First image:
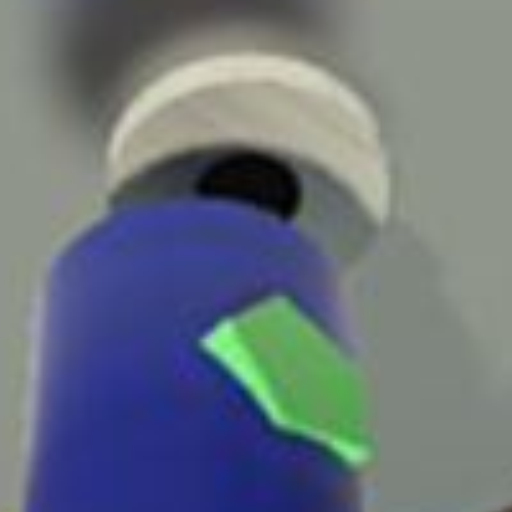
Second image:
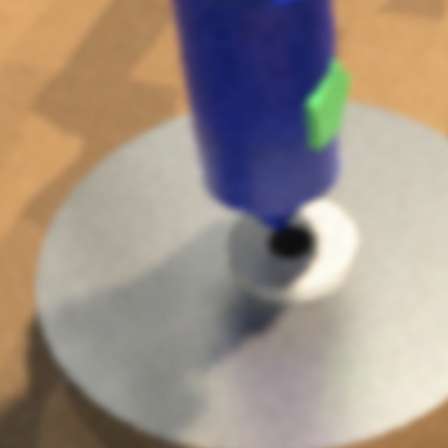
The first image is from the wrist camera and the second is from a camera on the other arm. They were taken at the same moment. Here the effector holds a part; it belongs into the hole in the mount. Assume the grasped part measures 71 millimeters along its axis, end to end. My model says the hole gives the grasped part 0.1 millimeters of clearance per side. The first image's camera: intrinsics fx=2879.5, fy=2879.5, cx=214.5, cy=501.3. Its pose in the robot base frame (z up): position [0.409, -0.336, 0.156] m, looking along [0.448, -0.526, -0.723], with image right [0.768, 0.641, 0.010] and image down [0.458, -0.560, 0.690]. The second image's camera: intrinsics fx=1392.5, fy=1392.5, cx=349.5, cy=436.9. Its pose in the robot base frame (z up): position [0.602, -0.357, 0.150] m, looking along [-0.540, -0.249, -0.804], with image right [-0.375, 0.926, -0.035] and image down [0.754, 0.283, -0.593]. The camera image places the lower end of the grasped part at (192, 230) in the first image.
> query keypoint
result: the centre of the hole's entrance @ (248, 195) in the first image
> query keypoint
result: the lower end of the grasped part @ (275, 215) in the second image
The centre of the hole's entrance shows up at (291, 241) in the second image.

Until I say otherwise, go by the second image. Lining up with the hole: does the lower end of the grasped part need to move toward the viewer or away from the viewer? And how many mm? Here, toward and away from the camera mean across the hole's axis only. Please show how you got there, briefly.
The second image: leading end at (275, 215), hole at (291, 241)
The first image: leading end at (192, 230), hole at (248, 195)
Let g be the gap along the axis, d the offset away from the second image's camera, and s the offset to the right in the second image
s ≈ -1.8 mm
In the second image it looks 3.7 mm out along the axis: 0.7 g + 0.71 d = 3.7
In the first image it looks -3.5 mm across the axis (right is positive): -0.97 d + 0.24 s = -3.5
Solving: g = 2.1 mm, d = 3.2 mm
Final answer: 3.2 mm toward
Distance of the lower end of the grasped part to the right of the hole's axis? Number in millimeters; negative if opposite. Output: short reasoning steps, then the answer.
Leading end at (275, 215), hole at (291, 241)
Gap along the axis ≈ 2.1 mm
Pushed straight in, it lands at (276, 226)
Its miss has a component of 13.0 px to the left
Scale that way ≈ 7.32 px/mm
Offset = 13.0 / 7.32 = 1.8 mm
Final answer: -1.8
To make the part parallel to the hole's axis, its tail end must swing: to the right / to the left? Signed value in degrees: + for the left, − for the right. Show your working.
Leading end at (275, 215)
30 mm back along its center line: (256, 32)
If it were straight, that would be at (255, 33)
The difference has a component of 0.7 px to the right
At about 8.42 px/mm, that's 0.7 / 8.42 = 0.1 mm
Its tail end leans asin(0.1 / 30) = 0° that way
Final answer: 0
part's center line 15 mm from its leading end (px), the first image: (192, 390)
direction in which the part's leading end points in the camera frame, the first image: [0.00, -0.69, 0.73]
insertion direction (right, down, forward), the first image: [-0.01, -0.69, 0.72]
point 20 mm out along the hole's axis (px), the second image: (280, 128)
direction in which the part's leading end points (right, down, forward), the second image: [0.03, 0.60, 0.80]
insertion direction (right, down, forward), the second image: [0.03, 0.59, 0.80]
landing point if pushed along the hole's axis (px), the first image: (192, 209)
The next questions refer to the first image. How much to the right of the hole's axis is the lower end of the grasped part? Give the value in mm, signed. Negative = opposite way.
-3.5
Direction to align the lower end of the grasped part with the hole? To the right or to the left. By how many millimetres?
3.5 mm right
